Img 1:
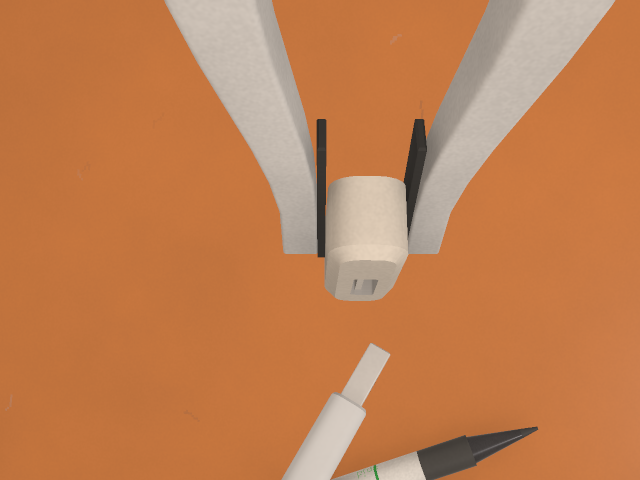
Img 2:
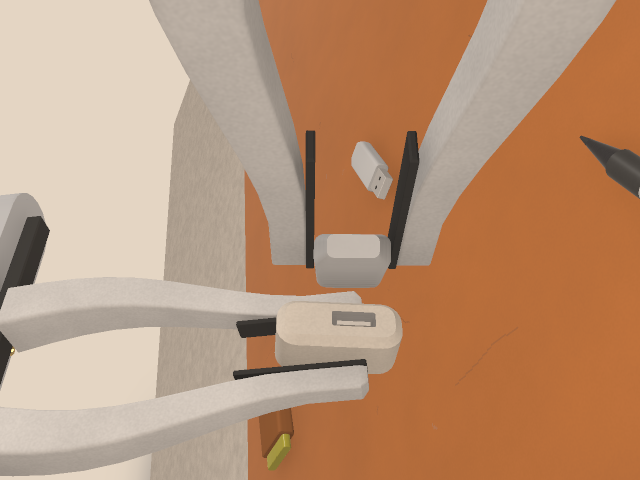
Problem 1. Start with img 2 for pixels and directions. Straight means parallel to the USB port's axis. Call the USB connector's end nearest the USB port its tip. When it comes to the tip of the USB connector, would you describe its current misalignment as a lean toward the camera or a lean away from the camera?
Away
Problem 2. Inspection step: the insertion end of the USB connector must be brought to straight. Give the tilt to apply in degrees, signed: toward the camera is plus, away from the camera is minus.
31.0°
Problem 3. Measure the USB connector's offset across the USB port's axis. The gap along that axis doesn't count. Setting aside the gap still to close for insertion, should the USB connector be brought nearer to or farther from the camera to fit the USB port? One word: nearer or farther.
nearer
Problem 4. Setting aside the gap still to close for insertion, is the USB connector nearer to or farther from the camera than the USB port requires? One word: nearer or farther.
farther
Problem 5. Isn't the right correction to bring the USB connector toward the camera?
Yes
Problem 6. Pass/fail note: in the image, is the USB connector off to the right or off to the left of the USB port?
Off to the left
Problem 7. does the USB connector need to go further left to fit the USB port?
no
